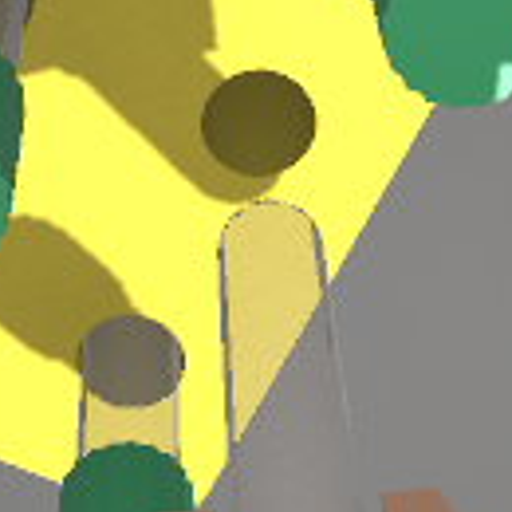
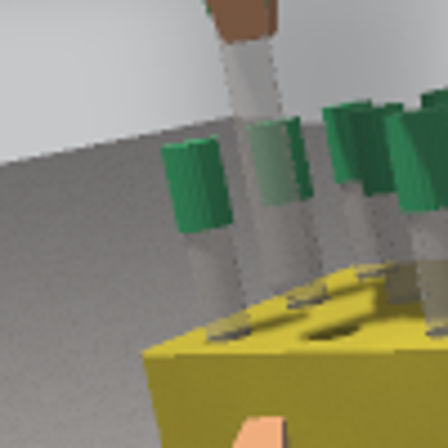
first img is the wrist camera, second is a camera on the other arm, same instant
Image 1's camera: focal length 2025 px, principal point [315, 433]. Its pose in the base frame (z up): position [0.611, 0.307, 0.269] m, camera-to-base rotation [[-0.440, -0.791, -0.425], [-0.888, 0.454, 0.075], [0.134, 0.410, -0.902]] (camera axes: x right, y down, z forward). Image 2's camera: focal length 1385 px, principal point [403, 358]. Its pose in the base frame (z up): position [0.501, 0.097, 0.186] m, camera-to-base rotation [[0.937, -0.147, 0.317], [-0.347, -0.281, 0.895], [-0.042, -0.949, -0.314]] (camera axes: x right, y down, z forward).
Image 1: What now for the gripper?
Shift the grasped part 6 mm nearer to the camera. Then guide it straight in.
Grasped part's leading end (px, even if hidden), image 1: [268, 229]
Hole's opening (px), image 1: [259, 123]
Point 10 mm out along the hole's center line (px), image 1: [264, 179]
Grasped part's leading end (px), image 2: [294, 298]
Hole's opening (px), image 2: [334, 333]
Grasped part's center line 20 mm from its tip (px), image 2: [271, 181]
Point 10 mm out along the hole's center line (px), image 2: [323, 276]
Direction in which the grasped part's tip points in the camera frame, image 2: [0.17, 0.96, 0.23]
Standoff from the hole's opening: 7 mm
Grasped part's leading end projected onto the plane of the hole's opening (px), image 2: [302, 338]
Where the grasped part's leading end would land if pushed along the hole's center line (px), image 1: [264, 188]
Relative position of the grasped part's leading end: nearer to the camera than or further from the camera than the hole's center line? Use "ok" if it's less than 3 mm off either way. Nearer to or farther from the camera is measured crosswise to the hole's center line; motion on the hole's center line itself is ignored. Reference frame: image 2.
ok
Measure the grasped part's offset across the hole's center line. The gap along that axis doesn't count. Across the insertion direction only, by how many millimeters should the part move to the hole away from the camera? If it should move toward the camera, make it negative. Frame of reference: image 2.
-1 mm
